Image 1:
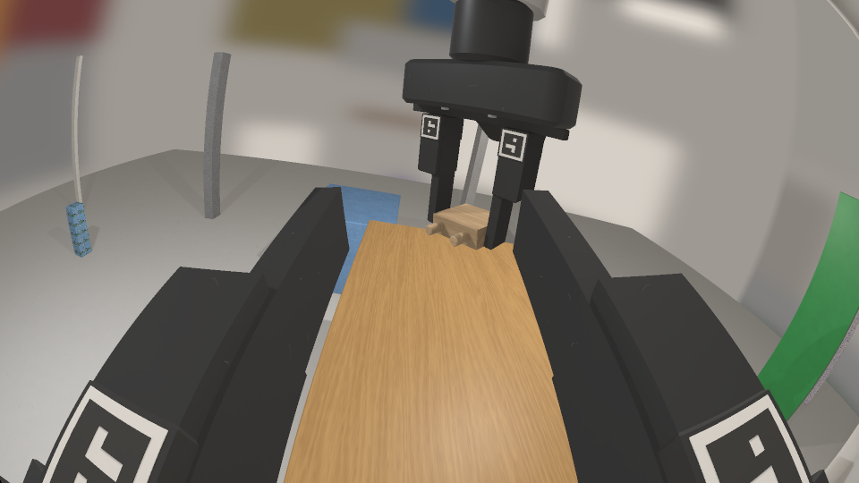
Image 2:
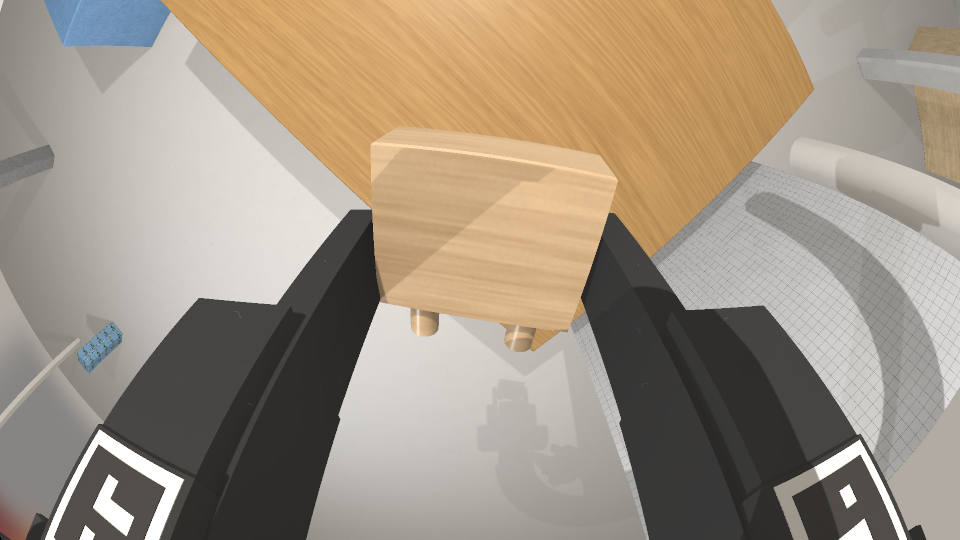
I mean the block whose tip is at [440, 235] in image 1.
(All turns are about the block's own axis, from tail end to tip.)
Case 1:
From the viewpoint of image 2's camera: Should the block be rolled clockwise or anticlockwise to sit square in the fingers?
Anticlockwise
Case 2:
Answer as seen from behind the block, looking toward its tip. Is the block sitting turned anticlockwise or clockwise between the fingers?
Clockwise
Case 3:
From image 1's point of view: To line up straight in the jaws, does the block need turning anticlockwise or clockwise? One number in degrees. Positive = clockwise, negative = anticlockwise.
+6
